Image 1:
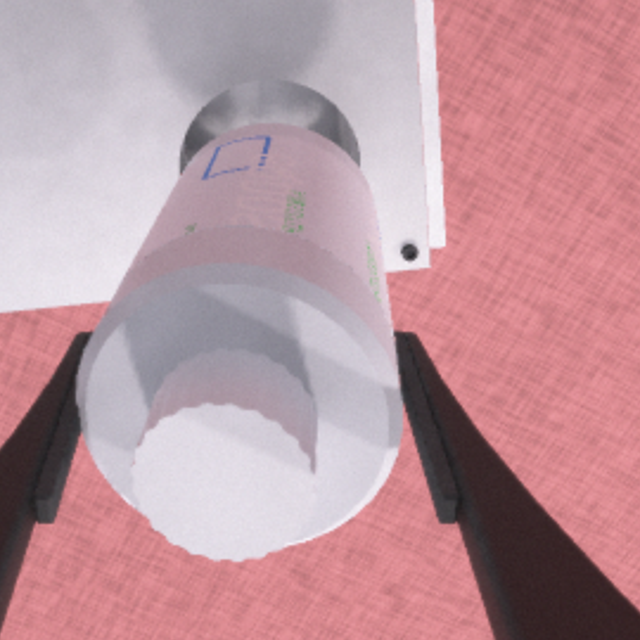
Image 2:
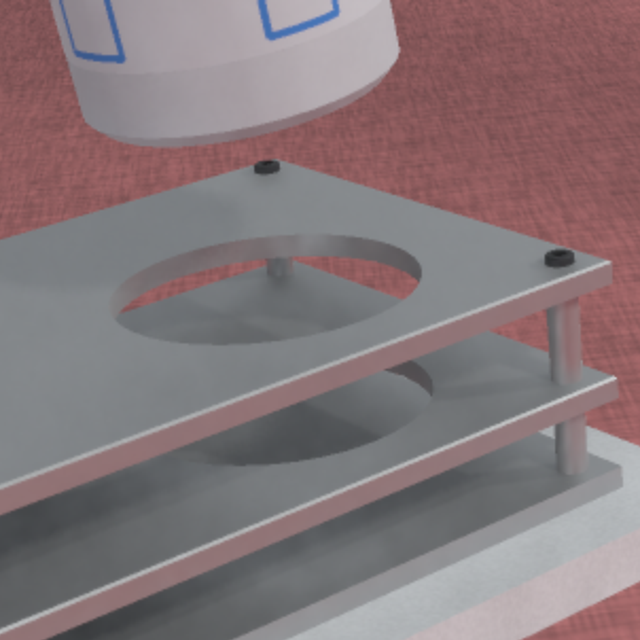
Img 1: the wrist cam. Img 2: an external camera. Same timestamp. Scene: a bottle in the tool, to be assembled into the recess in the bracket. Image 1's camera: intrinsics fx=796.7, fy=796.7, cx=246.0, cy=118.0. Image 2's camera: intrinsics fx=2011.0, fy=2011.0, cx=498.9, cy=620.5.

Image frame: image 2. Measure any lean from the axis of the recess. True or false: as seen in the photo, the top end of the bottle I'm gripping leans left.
True

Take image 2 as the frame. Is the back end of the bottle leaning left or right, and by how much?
Left, 6°

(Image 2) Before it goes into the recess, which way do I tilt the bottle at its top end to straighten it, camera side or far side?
Far side

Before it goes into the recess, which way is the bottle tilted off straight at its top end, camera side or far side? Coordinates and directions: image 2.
Camera side

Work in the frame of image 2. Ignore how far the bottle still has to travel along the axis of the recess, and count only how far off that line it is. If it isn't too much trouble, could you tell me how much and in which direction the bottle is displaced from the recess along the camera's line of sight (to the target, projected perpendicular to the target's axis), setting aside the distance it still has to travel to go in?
1.6 mm toward the camera

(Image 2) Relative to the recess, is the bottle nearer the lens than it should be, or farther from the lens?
Nearer
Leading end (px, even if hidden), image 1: (273, 218)
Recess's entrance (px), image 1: (269, 168)
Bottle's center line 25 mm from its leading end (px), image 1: (263, 268)
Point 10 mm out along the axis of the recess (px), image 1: (270, 181)
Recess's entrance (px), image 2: (265, 285)
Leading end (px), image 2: (244, 92)
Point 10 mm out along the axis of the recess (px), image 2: (257, 221)
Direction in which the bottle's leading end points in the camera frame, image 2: [0.16, 0.83, 0.53]
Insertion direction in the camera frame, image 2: [0.07, 0.87, 0.49]
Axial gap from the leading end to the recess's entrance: 29.4 mm
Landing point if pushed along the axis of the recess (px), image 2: (271, 288)
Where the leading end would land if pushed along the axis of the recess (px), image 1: (269, 174)
